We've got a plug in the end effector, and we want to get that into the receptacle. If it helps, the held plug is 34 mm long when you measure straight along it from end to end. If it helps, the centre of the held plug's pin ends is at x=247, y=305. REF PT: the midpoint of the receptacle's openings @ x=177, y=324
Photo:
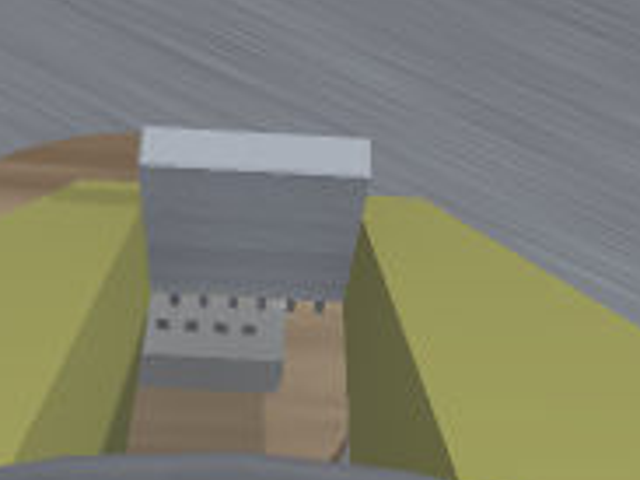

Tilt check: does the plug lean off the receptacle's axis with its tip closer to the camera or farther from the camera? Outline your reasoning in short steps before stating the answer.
Tip at x=247, y=305
30 mm back along its center line: x=254, y=171
If it were straight, that would be at x=263, y=131
The difference has a component of 37.6 px closer to the camera
At about 7.28 px/mm, that's 37.6 / 7.28 = 5.2 mm
Its top leans asin(5.2 / 30) = 10° that way, so its tip points farther from the camera
Answer: Farther
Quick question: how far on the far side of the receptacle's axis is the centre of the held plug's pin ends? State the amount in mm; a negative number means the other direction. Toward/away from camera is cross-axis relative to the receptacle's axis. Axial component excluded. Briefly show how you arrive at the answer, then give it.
Tip at x=247, y=305, receptacle at x=177, y=324
Gap along the axis ≈ 2.0 mm
Pushed straight in, it lands at x=246, y=315
Its miss has a component of 12.5 px farther from the camera
Scale that way ≈ 6.8 px/mm
Offset = 12.5 / 6.8 = 1.8 mm
Answer: 1.8
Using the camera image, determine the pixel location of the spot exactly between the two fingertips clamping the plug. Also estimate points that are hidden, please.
x=250, y=240
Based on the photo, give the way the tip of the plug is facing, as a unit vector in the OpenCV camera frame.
[-0.06, 0.53, 0.84]
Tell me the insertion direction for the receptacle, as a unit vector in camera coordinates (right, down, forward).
[-0.09, 0.67, 0.74]
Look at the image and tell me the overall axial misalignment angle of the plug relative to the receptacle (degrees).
10°
